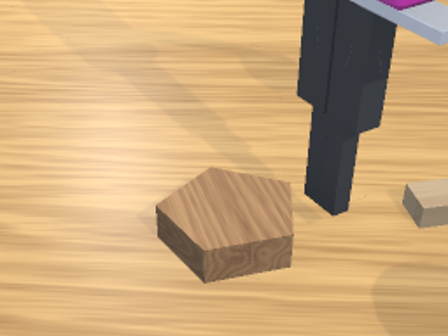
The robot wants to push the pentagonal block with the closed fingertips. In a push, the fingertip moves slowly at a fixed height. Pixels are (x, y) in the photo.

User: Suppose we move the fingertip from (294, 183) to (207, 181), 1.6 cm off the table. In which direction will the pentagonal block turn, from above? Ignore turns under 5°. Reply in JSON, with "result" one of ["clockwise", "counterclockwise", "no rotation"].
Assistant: {"result": "counterclockwise"}
